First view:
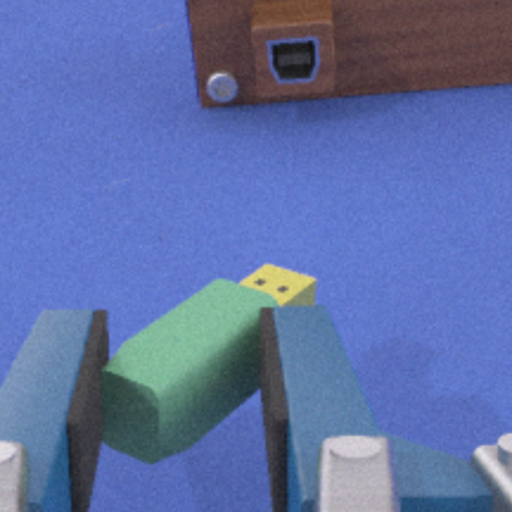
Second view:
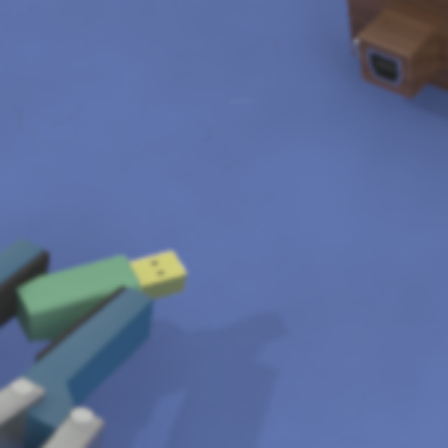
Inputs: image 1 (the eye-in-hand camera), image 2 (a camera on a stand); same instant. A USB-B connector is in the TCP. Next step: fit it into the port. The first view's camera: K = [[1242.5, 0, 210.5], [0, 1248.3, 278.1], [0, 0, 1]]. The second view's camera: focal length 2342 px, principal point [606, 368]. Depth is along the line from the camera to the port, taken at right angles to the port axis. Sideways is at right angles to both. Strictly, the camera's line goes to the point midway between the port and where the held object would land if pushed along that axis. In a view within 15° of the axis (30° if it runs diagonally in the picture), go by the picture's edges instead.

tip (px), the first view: [291, 293]
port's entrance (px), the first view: [294, 60]
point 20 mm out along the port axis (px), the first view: [293, 103]
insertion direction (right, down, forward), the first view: [0.06, -0.55, 0.83]
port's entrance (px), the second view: [384, 68]
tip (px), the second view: [179, 273]
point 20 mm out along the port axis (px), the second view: [341, 113]
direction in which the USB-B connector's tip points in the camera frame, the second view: [0.85, -0.27, 0.46]
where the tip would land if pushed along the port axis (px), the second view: [384, 60]
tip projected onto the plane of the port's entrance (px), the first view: [293, 48]
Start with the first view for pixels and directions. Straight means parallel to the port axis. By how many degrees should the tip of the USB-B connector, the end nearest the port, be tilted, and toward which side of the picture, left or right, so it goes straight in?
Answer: 30° to the left
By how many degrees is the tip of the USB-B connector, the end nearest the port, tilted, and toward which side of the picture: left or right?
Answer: 30° to the right
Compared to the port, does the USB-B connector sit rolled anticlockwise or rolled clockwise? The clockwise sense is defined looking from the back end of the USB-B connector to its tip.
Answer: clockwise
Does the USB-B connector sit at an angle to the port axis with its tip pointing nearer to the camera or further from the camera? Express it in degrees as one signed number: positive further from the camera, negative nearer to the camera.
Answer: +8
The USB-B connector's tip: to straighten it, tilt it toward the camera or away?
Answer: Toward, by 8°.
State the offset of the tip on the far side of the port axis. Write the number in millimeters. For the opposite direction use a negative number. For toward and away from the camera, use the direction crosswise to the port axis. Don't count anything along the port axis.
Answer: -3
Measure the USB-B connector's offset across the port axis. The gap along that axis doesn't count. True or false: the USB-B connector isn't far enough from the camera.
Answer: True
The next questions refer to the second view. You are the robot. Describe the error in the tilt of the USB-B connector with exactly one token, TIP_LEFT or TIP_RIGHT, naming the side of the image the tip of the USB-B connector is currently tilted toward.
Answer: TIP_RIGHT
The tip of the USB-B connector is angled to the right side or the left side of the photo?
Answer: It is angled to the right side.
